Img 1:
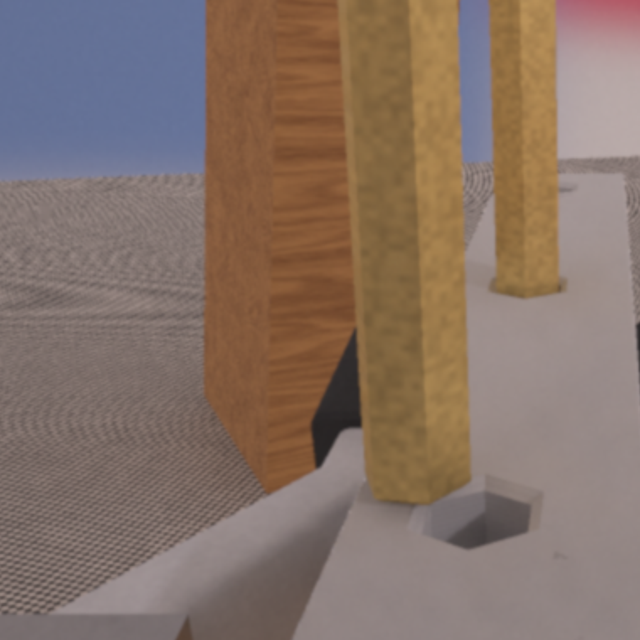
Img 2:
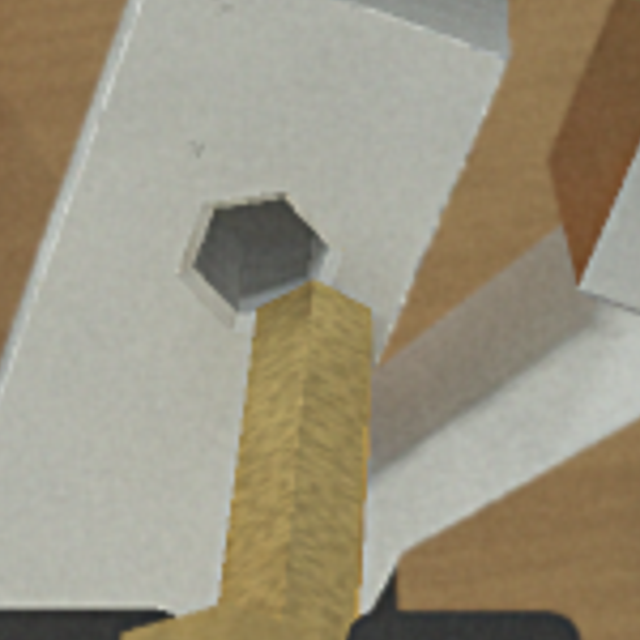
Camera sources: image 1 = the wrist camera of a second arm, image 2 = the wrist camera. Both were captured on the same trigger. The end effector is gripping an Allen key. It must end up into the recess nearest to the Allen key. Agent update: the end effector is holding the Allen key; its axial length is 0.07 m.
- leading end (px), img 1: (417, 482)
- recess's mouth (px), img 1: (477, 509)
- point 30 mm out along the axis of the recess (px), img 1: (462, 61)
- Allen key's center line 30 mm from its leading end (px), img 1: (399, 50)
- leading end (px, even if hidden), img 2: (315, 333)
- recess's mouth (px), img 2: (260, 263)
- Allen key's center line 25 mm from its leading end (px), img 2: (294, 569)
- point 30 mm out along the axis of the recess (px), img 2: (224, 553)
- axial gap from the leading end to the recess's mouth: 0 mm
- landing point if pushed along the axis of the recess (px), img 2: (315, 330)
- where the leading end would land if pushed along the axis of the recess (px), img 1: (418, 487)
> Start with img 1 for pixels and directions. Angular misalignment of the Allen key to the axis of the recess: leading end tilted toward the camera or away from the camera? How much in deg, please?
away, 1°
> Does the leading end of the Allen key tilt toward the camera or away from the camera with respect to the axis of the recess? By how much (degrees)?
away, 1°
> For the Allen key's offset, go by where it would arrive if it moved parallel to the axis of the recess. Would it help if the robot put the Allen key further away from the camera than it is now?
No
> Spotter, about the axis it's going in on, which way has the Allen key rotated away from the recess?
Counterclockwise
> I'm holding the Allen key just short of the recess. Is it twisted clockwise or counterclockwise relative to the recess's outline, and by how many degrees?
Counterclockwise, 21 degrees.
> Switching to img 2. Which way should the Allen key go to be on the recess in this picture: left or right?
left
